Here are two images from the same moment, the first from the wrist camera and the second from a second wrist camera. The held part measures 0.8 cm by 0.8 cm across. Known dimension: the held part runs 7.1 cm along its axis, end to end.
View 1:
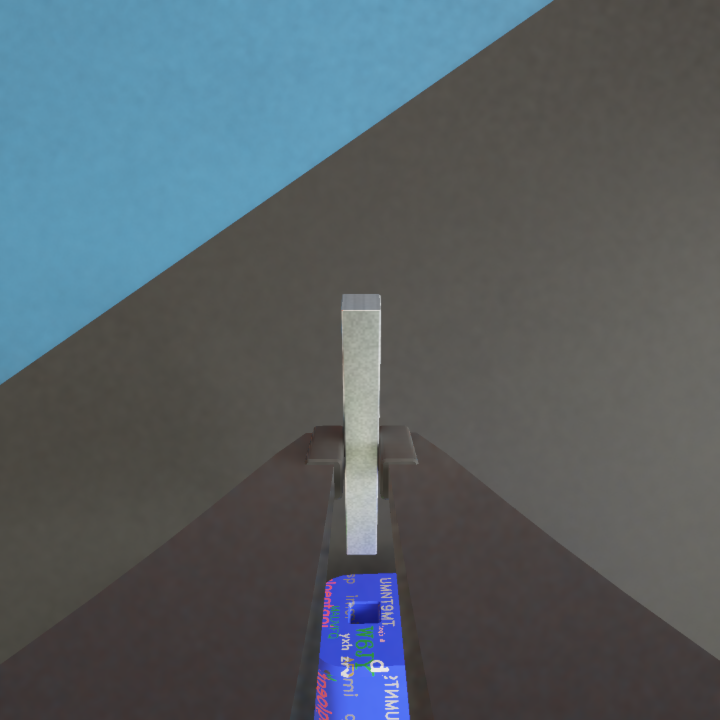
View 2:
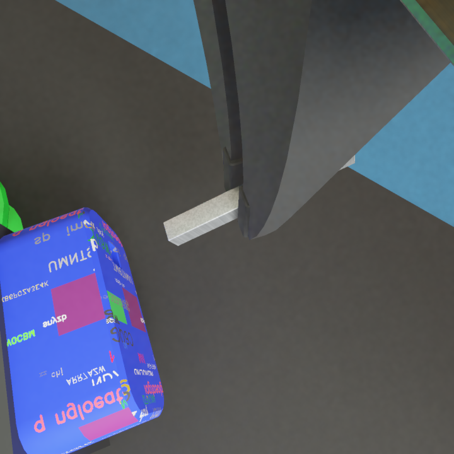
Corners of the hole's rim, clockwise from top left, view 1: (350, 602), (378, 601), (379, 622), (349, 623)
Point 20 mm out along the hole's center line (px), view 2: (165, 236)
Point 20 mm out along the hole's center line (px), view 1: (361, 548)
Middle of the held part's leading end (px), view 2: (170, 234)
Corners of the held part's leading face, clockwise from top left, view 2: (162, 222), (172, 228), (178, 246), (168, 240)
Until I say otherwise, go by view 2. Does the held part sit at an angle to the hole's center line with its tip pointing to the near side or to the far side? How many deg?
Far side, 15 degrees
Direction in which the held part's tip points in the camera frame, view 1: [0.00, 0.85, 0.52]
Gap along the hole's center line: 22 mm
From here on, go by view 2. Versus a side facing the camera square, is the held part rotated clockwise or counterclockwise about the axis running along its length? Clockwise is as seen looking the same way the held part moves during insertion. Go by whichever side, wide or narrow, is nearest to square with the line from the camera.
Clockwise
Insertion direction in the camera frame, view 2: [-0.93, 0.35, -0.08]
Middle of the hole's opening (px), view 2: (115, 254)
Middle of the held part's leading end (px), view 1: (361, 542)
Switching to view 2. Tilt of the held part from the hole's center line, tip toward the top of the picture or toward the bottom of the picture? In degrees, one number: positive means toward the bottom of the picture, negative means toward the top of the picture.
5
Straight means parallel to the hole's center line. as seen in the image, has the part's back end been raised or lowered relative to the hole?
it's been raised.
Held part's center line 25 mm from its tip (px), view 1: (361, 472)
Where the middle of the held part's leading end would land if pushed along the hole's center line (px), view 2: (115, 254)
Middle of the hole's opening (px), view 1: (364, 612)
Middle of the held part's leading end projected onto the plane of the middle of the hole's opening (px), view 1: (364, 612)
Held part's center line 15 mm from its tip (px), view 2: (205, 217)
